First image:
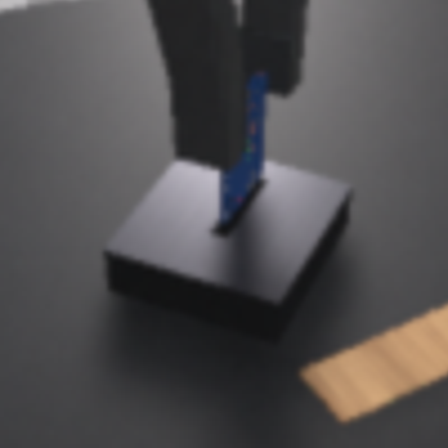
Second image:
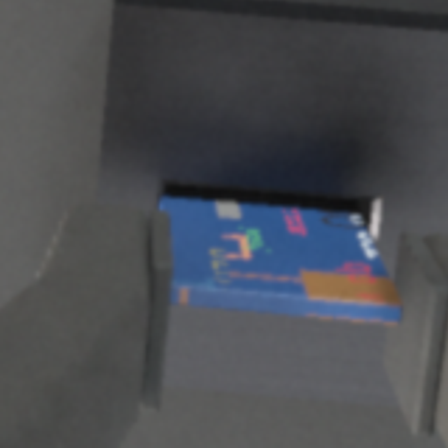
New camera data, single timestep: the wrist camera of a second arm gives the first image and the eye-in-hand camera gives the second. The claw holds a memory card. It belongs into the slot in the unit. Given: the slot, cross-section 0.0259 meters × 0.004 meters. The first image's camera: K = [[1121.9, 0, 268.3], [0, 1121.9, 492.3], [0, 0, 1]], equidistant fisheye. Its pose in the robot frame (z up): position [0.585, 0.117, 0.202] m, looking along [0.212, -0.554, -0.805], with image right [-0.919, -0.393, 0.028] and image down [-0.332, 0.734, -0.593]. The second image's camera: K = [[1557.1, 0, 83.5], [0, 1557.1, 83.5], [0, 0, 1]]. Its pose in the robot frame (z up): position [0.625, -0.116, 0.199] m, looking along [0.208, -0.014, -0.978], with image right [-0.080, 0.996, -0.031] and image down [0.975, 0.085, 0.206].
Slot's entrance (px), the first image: [239, 205]
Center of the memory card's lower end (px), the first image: [241, 195]
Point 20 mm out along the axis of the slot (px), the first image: [240, 144]
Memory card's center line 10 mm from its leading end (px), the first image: [242, 165]
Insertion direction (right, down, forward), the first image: [-0.03, 0.59, 0.81]
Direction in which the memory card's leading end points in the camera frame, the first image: [-0.03, 0.59, 0.81]
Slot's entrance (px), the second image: [267, 209]
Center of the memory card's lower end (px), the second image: [258, 213]
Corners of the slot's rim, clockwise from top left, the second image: [164, 184], [375, 202], [371, 233], [161, 215]
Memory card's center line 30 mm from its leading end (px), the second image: [281, 297]
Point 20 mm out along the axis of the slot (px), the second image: [283, 260]
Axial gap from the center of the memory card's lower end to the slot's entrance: 2 mm
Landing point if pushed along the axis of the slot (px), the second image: [257, 208]
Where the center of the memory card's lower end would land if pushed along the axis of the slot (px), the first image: [241, 202]
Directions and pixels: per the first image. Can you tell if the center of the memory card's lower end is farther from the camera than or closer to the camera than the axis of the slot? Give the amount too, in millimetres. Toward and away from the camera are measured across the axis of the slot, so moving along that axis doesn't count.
Farther, 1 mm
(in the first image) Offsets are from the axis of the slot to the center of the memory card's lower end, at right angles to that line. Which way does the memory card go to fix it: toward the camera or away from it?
Toward the camera, 1 mm.
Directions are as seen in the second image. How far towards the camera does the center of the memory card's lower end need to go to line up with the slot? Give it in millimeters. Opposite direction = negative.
0
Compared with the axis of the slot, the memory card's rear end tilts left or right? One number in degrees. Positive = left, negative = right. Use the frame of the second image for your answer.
0
